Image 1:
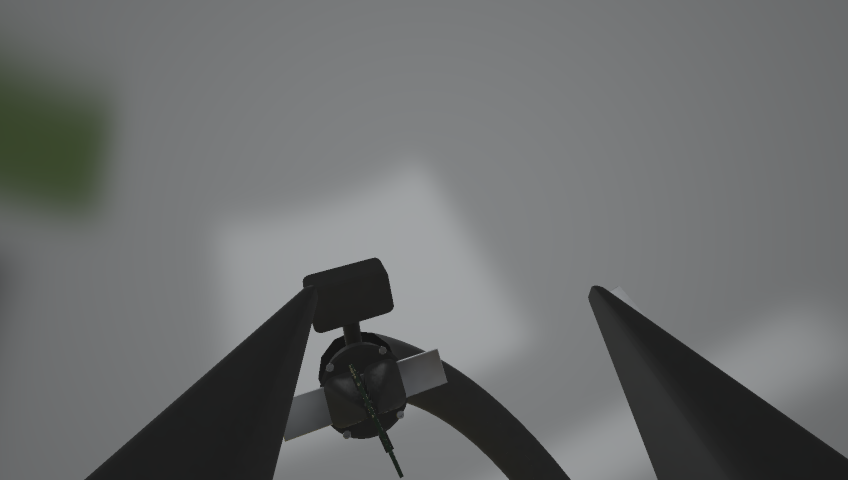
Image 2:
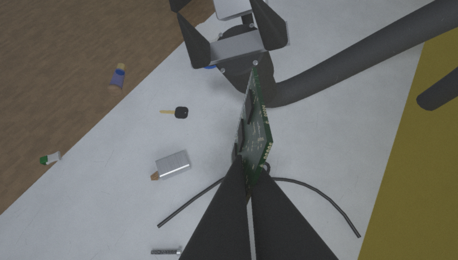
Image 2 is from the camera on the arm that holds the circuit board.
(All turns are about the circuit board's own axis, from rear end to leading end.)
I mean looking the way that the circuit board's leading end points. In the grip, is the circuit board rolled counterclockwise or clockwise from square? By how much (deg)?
10° clockwise
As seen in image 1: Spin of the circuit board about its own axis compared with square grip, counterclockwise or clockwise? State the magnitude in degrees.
10° counterclockwise
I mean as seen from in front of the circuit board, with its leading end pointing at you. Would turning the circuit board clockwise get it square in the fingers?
yes
